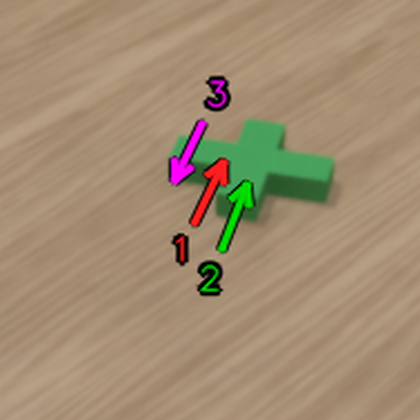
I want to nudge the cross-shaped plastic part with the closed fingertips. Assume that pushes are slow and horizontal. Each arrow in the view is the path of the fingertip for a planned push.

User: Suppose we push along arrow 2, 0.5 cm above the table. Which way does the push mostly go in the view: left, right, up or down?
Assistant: up

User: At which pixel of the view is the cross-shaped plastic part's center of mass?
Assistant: [251, 168]

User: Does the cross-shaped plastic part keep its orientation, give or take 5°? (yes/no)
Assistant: yes
